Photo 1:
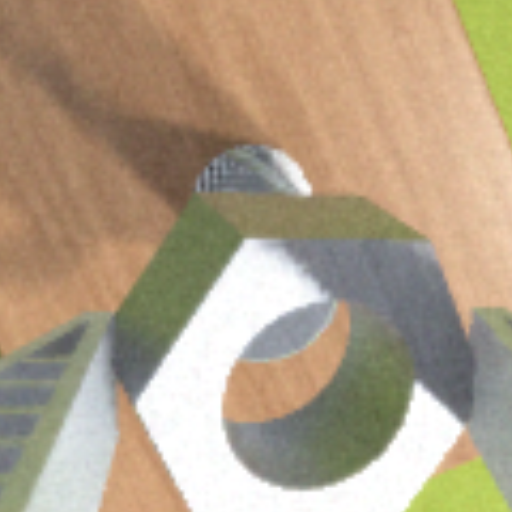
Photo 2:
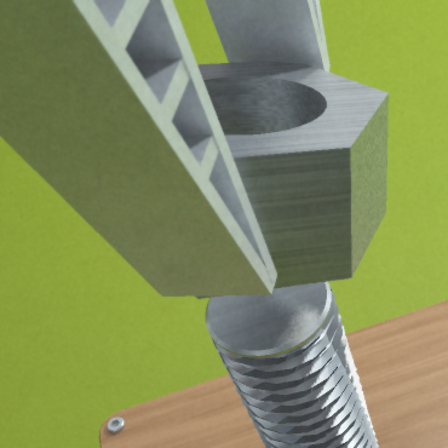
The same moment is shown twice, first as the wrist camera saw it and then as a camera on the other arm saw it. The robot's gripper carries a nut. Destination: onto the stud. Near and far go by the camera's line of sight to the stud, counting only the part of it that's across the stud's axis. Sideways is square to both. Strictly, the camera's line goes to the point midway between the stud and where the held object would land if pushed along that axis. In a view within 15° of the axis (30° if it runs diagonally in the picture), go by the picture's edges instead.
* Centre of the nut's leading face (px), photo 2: [254, 228]
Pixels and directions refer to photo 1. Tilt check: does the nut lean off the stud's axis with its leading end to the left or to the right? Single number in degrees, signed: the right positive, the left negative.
-18
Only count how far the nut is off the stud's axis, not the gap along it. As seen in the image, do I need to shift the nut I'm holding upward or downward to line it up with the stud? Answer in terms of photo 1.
upward
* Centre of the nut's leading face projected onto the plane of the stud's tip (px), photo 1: [259, 304]
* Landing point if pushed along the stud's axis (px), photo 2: [281, 302]
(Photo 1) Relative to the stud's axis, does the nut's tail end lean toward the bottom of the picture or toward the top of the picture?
Down
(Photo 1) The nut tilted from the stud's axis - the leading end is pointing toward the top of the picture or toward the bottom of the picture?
Up
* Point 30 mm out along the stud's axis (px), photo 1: [265, 340]
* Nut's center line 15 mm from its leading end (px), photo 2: [246, 138]
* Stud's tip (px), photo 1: [259, 286]
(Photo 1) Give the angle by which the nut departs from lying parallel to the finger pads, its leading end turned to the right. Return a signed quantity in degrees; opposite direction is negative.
-18
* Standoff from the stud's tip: 18.4 mm
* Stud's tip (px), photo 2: [267, 302]
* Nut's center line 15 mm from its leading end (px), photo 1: [303, 381]
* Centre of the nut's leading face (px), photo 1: [262, 337]
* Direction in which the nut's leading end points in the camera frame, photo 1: [-0.29, -0.38, 0.88]
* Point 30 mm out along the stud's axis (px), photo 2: [216, 173]
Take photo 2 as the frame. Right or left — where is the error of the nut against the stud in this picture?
Right
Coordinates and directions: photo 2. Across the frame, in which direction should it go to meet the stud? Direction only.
left
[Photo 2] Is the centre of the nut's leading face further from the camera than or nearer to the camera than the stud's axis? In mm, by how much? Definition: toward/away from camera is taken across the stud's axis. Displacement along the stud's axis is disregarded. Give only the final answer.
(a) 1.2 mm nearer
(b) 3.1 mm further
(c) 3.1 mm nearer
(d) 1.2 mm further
a
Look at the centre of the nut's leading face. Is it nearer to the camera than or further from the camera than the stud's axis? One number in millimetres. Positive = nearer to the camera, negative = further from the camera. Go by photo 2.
1.2
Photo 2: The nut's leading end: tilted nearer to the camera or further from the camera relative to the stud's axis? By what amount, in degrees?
13° nearer
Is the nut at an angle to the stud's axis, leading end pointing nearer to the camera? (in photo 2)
Yes
